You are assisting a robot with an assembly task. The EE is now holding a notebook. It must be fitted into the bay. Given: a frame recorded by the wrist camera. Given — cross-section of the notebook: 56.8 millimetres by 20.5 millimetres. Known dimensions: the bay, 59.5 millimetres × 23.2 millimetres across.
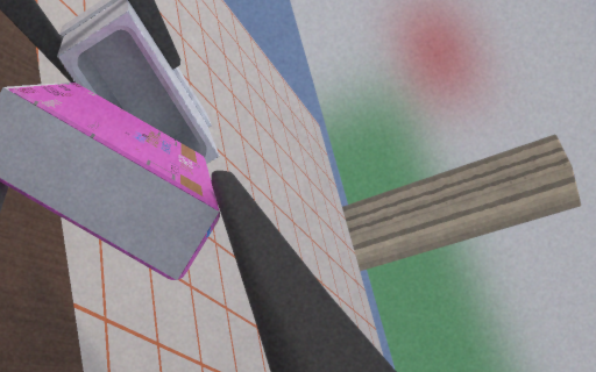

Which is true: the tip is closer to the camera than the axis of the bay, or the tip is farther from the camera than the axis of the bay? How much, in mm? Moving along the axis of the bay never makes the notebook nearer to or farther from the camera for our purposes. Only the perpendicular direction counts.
6.6 mm farther
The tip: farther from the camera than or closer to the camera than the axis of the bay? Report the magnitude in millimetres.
6.6 mm farther
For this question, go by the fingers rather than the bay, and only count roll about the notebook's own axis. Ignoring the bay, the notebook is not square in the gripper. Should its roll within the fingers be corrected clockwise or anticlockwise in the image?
Anticlockwise
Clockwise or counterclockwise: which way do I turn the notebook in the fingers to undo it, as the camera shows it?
counterclockwise
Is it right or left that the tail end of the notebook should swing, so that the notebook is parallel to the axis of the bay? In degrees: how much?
4° right
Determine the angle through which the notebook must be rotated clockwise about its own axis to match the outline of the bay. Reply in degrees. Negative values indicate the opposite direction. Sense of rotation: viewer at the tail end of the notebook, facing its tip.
28
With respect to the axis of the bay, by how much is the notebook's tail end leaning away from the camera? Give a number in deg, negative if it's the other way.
-14
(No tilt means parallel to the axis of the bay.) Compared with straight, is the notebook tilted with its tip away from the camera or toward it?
It's tilted with its tip away from the camera.
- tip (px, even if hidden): [125, 143]
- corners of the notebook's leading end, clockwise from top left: [71, 82], [206, 160], [179, 204], [46, 127]
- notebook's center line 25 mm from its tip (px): [119, 151]
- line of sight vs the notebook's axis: 7°
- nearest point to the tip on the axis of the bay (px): [142, 124]
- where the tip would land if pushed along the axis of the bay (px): [124, 125]
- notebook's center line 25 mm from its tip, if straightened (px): [127, 169]
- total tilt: 15°
